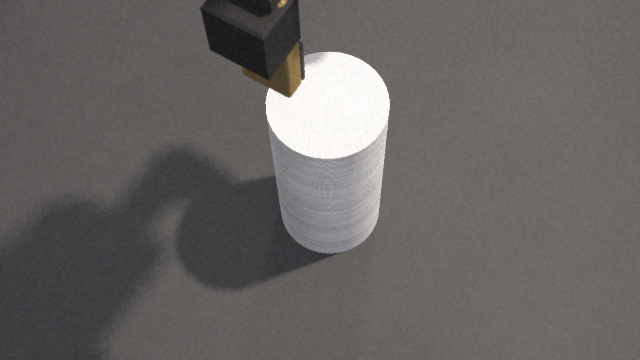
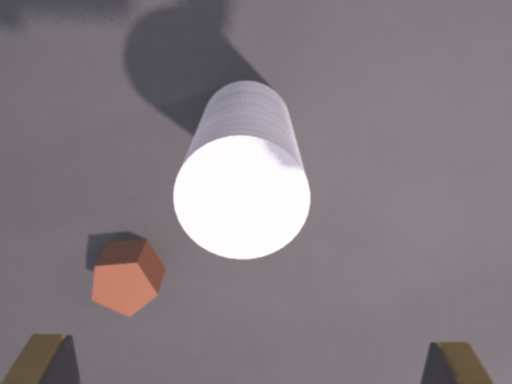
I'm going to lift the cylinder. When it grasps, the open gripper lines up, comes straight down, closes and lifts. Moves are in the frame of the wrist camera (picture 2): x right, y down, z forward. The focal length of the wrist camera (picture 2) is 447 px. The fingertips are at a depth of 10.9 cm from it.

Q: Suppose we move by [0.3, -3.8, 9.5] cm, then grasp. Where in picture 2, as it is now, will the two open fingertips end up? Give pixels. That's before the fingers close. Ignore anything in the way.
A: [167, 201] and [350, 205]

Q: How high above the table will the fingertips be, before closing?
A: 9.5 cm

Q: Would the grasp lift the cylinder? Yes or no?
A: Yes
